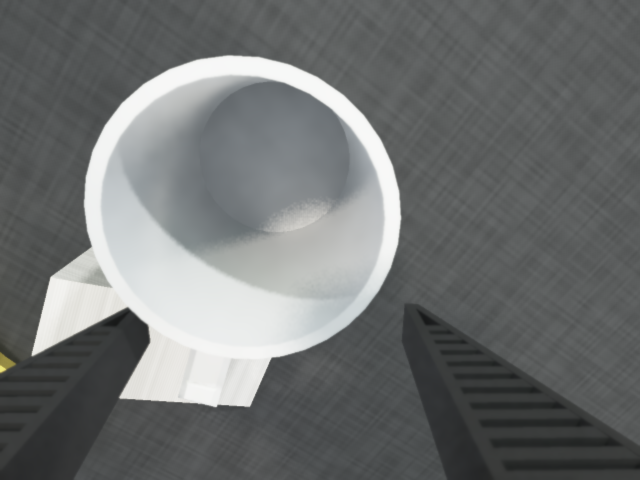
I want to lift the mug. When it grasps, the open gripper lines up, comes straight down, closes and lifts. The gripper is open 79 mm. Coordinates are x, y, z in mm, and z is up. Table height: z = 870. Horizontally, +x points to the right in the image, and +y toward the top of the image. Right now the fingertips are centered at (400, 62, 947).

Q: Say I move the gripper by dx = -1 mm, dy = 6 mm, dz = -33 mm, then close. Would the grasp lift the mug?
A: Yes

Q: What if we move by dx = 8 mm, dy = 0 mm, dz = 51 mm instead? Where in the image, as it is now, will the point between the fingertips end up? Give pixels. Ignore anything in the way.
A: (299, 449)

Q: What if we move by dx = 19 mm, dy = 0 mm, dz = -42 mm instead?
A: (332, 270)

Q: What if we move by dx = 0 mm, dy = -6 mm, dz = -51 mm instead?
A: (285, 275)

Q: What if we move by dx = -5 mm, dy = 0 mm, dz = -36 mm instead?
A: (270, 276)

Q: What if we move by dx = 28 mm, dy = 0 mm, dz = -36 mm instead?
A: (353, 275)

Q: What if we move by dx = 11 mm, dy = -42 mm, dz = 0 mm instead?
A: (311, 431)

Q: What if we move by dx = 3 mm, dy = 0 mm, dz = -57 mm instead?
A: (291, 256)

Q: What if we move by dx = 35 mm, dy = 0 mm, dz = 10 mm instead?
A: (394, 338)
